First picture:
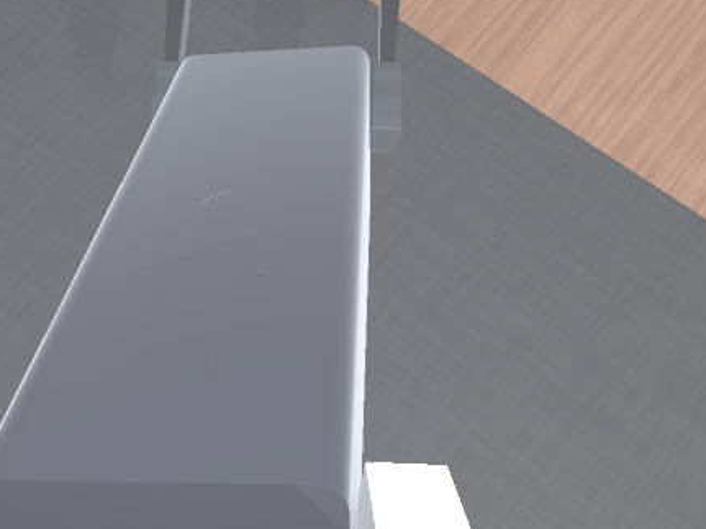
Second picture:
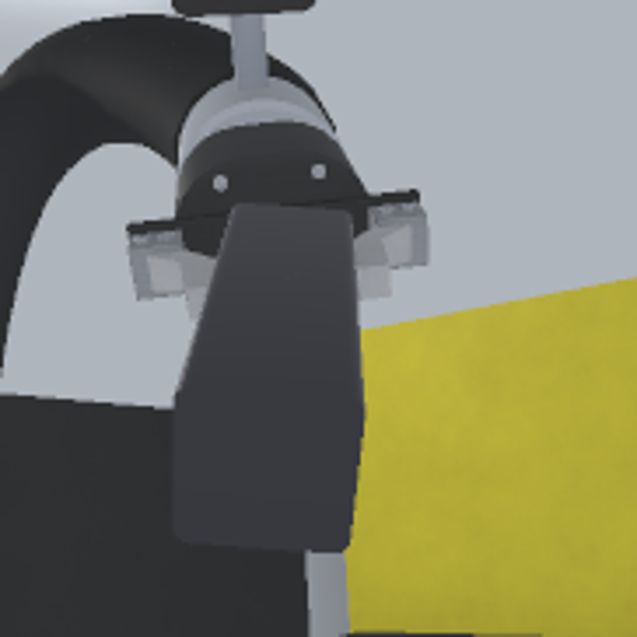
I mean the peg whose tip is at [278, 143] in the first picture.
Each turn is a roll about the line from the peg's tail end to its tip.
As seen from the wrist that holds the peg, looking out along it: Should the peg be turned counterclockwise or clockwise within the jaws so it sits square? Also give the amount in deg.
clockwise, 9°
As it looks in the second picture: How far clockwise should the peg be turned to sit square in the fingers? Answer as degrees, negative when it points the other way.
-9
